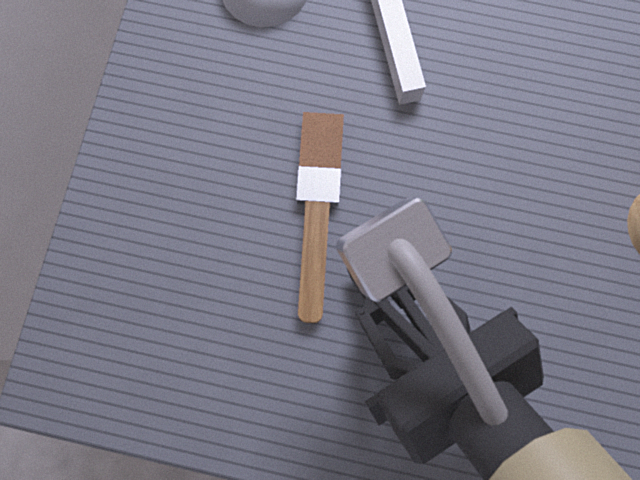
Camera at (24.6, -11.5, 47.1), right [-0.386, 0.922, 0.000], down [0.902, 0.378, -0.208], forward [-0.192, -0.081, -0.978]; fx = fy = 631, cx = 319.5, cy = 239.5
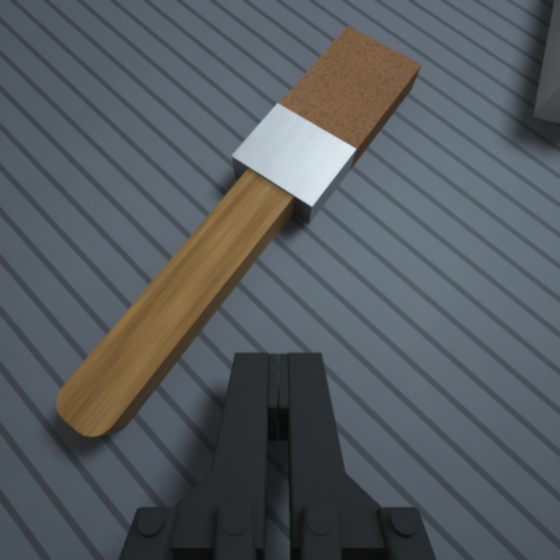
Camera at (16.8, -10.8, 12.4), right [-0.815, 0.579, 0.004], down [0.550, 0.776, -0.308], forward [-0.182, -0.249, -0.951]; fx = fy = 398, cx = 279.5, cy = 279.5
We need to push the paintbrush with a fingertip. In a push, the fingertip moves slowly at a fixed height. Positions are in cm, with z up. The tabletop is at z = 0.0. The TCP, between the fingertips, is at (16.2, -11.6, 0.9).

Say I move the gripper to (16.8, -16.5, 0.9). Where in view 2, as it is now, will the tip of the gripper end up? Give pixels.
(169, 252)

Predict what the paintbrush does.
It slides, and turns clockwise by about 20° (seen from above).

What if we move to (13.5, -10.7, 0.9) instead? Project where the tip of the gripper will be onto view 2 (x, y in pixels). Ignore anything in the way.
(370, 342)
